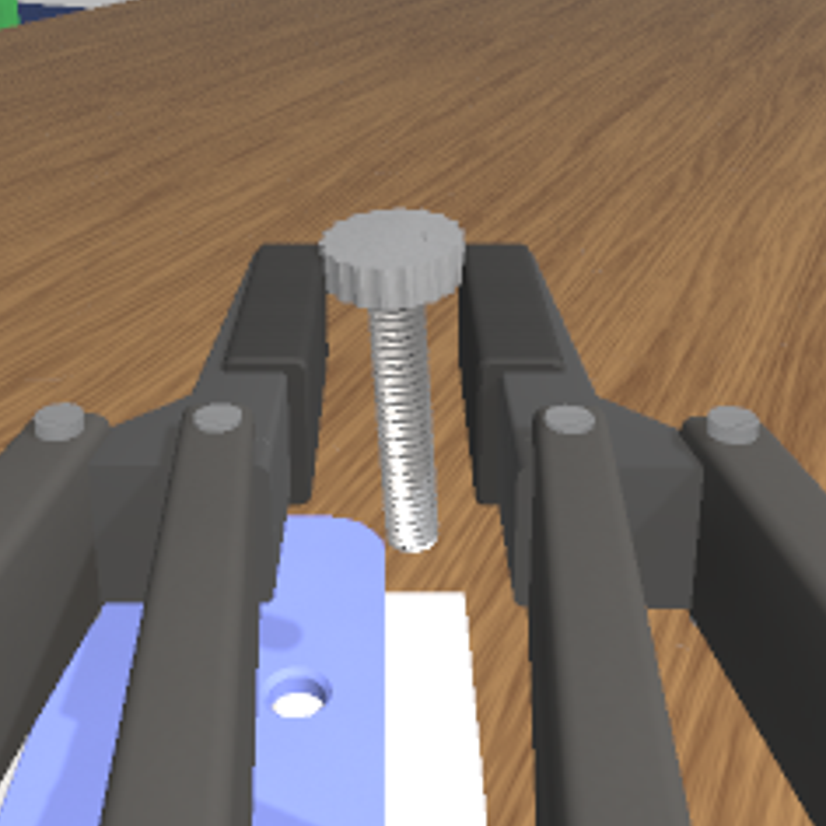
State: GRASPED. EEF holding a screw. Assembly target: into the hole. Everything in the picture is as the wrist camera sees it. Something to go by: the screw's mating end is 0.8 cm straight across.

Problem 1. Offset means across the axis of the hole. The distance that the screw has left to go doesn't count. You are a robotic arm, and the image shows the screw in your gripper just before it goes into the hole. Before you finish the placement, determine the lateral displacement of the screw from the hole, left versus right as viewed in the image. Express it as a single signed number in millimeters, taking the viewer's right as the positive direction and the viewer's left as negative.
+17.9 mm

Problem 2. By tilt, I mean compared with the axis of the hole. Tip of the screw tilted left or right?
Right

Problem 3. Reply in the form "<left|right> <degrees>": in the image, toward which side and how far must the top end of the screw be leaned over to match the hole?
right 4

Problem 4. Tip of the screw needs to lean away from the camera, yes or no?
No

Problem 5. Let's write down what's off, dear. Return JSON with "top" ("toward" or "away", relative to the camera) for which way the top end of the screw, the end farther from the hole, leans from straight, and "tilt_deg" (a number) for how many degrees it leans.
{"top": "toward", "tilt_deg": 4}

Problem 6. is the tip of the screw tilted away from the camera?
yes

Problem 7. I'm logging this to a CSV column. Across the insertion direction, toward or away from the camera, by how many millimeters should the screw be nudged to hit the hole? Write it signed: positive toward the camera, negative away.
1.3
